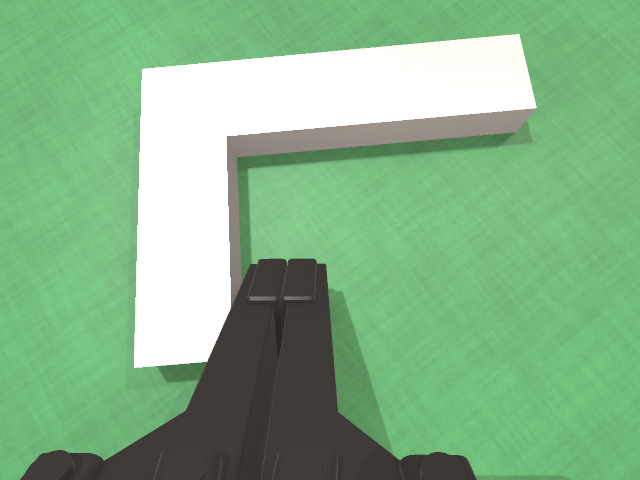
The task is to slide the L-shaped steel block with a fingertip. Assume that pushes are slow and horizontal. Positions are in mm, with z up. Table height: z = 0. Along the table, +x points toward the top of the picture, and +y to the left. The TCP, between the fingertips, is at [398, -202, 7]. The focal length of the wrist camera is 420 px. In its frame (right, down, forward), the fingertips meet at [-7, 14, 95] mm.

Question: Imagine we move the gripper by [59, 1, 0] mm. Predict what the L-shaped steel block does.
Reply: It slides along with almost no turn.
